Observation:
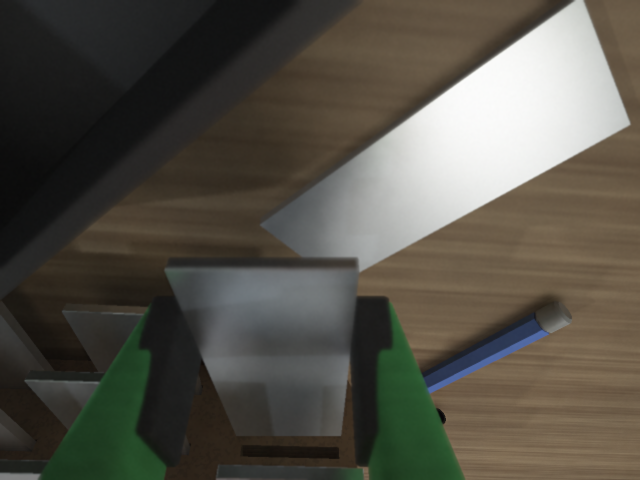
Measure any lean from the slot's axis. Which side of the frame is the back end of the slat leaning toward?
Left
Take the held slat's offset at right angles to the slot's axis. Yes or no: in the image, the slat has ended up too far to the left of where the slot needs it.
Yes
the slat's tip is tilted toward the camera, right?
no
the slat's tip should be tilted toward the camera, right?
yes
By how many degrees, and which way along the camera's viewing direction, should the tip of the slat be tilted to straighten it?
2° toward the camera
